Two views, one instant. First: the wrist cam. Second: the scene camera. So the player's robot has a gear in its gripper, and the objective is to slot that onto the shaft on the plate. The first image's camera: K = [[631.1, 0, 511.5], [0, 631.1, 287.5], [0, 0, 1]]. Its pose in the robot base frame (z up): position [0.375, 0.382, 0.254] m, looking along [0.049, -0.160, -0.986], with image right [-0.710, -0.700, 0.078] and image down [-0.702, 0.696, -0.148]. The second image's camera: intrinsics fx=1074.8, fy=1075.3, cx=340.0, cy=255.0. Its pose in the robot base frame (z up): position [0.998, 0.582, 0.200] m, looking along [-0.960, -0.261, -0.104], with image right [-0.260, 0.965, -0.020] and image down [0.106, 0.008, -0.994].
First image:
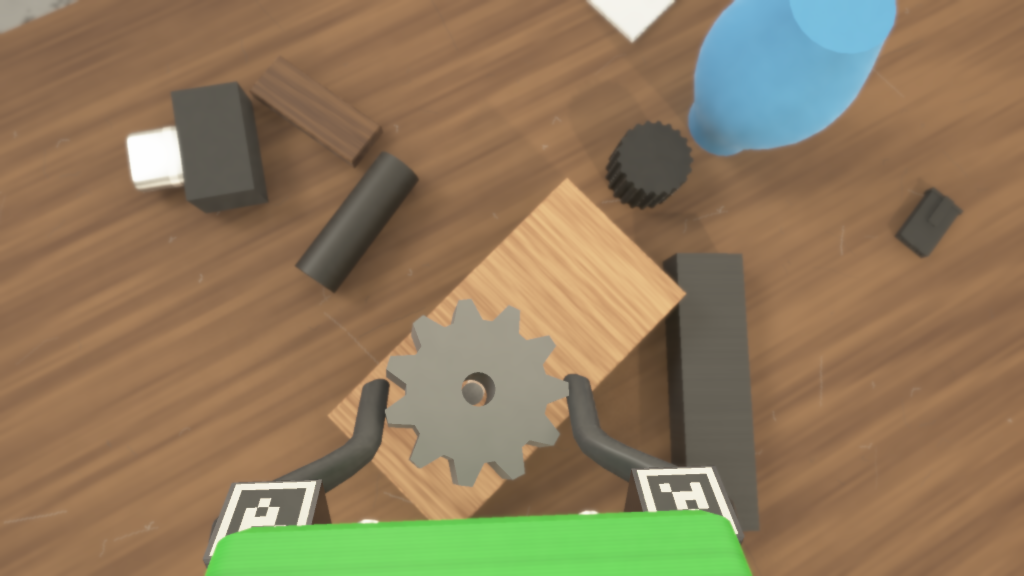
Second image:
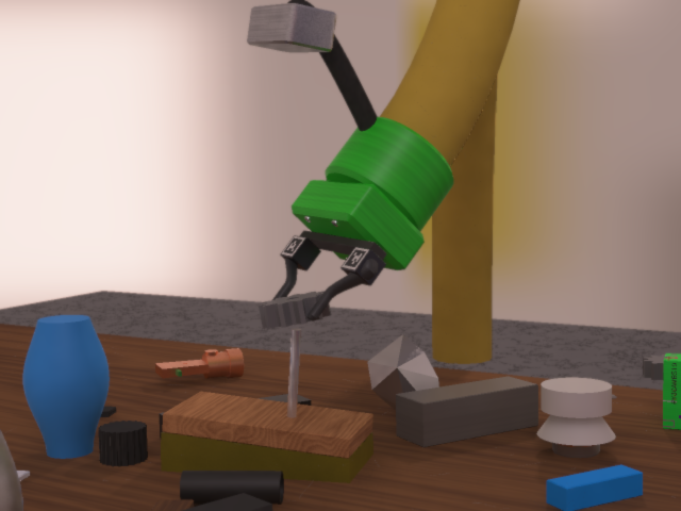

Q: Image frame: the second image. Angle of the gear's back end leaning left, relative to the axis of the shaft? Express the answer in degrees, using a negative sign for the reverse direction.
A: 14

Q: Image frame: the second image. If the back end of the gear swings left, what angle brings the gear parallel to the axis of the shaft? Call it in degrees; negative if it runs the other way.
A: -14

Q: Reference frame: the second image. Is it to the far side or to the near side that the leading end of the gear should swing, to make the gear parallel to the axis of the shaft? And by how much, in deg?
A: 4° to the far side
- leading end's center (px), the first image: (470, 395)
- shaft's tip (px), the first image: (472, 393)
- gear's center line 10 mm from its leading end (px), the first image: (476, 391)
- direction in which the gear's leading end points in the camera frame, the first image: [-0.19, 0.27, 0.94]
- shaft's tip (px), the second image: (296, 329)
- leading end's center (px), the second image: (297, 320)
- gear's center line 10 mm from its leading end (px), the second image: (294, 304)
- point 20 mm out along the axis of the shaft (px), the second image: (298, 297)
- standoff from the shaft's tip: 5 mm
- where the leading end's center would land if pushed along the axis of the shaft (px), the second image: (296, 329)
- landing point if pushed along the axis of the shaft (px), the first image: (471, 394)

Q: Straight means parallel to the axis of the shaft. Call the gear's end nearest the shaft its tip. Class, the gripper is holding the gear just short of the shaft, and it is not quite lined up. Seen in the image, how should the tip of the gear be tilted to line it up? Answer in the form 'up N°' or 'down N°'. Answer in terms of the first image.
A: up 11°

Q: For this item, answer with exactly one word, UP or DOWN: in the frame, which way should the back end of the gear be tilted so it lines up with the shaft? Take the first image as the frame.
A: DOWN
